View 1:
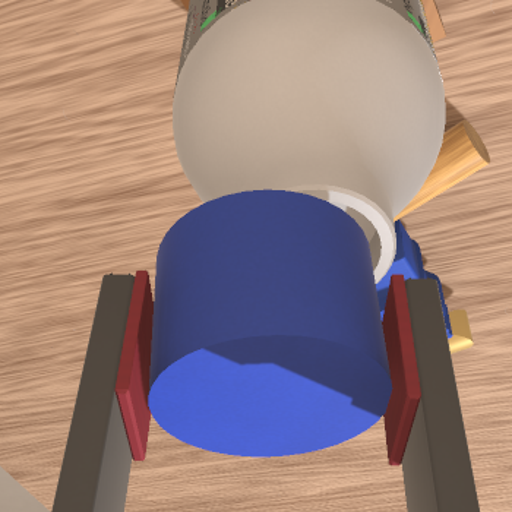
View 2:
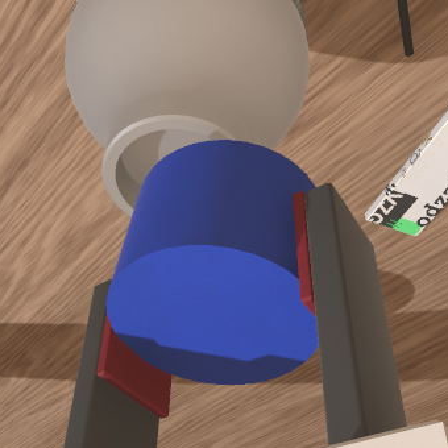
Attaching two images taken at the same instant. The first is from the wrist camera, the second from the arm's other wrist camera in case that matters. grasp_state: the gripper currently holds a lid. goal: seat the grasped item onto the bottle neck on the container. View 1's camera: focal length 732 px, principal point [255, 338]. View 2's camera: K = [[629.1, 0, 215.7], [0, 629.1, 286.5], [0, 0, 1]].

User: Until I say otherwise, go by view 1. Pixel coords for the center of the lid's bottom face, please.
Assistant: [263, 266]
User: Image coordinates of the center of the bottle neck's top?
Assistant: [312, 253]
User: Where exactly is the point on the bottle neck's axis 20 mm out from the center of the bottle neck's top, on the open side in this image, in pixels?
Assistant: [314, 324]
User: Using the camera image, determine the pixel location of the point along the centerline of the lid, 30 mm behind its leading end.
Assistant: [270, 399]
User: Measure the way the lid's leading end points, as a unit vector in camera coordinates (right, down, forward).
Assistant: [-0.03, -0.82, 0.57]
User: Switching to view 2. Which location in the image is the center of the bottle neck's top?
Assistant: [177, 180]
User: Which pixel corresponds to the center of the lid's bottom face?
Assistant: [230, 217]
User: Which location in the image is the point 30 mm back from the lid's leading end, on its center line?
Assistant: [213, 320]
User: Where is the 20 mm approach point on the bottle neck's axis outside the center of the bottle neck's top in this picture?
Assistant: [171, 241]
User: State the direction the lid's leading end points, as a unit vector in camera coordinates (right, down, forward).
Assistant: [0.12, -0.74, 0.67]
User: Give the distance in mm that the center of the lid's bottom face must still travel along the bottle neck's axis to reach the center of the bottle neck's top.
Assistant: 12 mm
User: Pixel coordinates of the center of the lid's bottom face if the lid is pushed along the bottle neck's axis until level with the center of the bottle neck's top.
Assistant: [230, 183]
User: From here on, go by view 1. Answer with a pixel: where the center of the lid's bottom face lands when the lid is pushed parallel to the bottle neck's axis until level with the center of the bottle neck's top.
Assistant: [264, 227]
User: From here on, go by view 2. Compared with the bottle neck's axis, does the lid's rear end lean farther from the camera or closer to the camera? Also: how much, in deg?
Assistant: closer, 2 degrees
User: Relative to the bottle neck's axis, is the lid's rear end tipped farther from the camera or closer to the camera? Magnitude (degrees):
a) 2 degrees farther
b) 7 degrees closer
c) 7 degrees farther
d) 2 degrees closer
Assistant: d
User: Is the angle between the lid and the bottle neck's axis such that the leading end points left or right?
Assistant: right
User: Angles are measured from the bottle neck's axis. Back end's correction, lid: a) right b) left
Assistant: a
